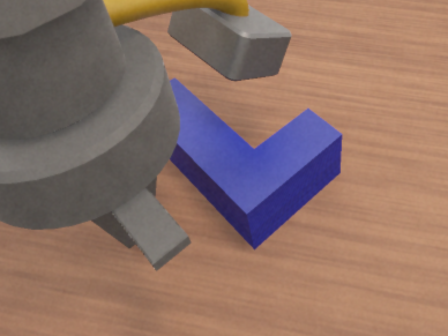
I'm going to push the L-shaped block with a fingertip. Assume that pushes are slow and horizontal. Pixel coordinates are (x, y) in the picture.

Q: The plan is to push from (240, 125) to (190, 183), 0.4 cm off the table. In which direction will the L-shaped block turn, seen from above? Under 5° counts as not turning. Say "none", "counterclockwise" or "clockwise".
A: counterclockwise
